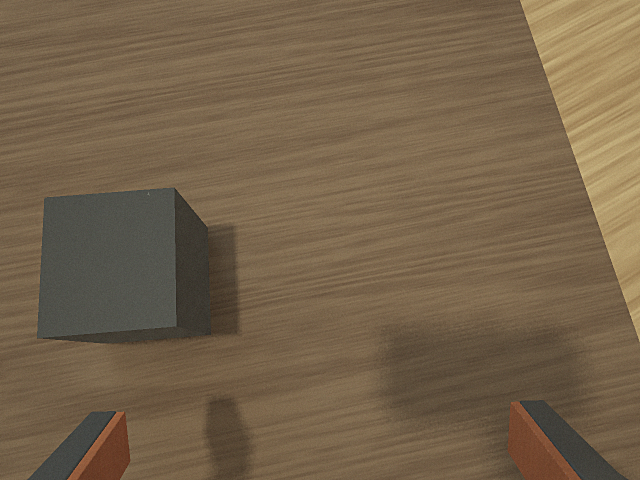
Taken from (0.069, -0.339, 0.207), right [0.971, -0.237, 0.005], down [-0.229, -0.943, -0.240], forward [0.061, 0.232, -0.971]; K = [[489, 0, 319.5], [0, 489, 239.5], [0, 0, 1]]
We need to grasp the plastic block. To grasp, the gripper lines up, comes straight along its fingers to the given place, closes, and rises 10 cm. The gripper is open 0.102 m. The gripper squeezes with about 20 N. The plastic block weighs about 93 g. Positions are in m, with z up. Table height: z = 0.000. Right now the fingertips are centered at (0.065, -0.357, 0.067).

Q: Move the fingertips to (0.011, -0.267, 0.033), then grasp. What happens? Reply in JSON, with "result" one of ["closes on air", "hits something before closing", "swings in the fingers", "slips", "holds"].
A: {"result": "holds"}

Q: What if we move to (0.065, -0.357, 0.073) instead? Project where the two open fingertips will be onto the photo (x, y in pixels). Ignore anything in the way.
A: (120, 439) and (516, 429)

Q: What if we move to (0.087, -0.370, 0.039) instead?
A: (237, 447) and (553, 438)

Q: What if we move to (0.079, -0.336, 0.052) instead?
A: (184, 346) and (512, 338)

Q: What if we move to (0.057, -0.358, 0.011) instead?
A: (164, 422) and (432, 415)
